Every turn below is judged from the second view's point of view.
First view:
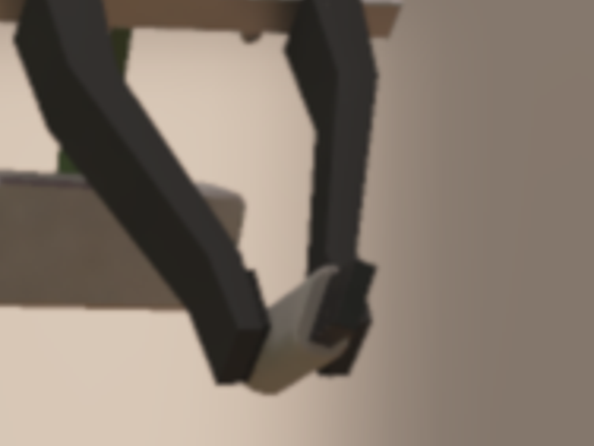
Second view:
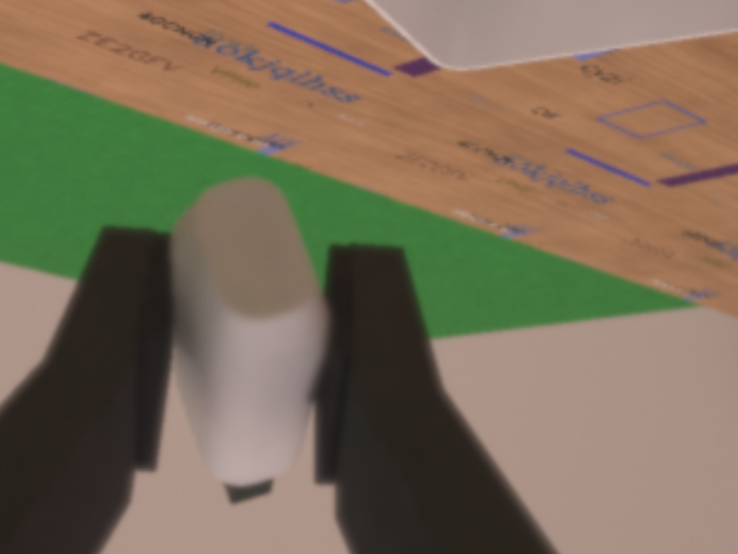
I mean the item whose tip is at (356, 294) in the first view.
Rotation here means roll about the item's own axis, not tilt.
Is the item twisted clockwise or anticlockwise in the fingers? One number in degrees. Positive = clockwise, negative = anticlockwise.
-22
